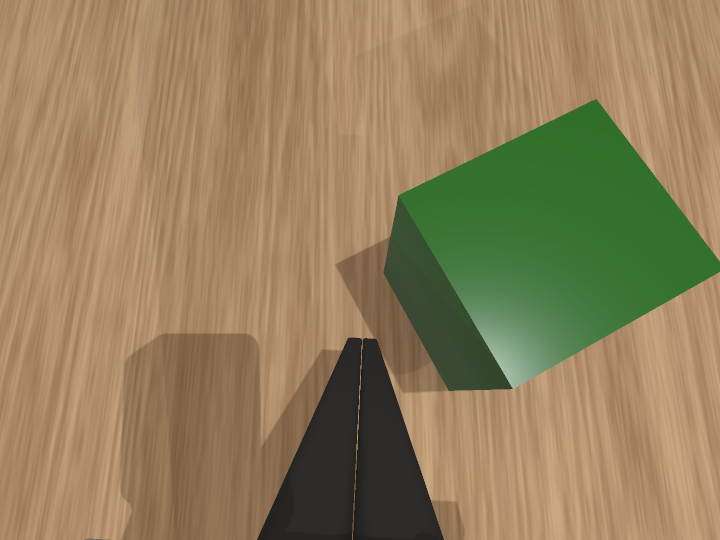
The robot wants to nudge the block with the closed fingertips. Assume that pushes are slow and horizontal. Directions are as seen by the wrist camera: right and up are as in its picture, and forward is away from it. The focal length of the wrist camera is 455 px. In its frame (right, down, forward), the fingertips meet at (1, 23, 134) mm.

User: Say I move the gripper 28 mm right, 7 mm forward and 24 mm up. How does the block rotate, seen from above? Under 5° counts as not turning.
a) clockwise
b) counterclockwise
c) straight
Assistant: a

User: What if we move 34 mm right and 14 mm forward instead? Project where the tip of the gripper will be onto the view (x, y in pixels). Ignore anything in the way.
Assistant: (466, 341)

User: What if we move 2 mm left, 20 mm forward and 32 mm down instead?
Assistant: (354, 433)
